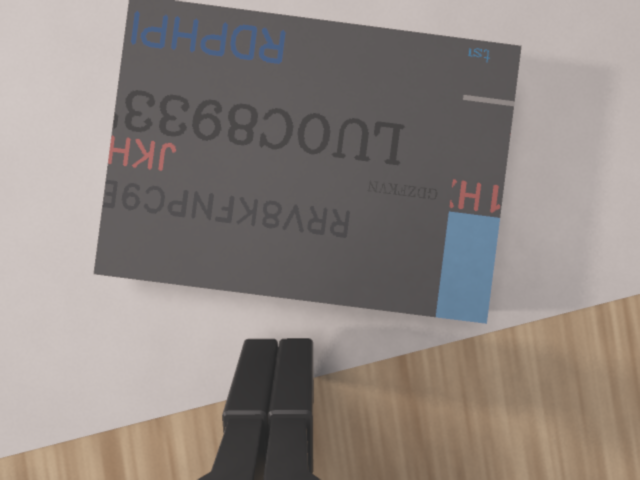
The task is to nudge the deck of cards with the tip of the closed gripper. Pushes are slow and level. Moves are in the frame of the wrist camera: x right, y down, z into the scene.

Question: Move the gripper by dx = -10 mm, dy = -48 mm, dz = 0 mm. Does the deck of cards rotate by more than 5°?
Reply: Yes

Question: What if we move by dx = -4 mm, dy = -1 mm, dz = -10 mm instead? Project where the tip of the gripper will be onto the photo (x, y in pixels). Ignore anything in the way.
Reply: [259, 372]
